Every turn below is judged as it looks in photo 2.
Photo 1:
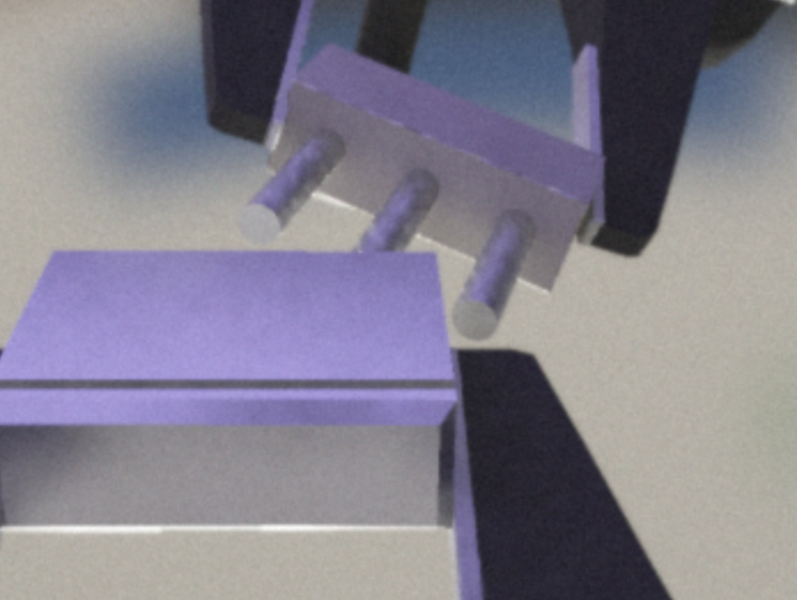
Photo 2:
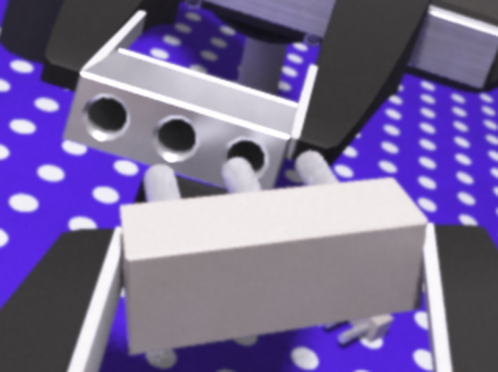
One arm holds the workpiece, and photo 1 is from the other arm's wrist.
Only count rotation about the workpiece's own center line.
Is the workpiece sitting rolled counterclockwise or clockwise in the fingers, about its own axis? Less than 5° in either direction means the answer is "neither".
neither
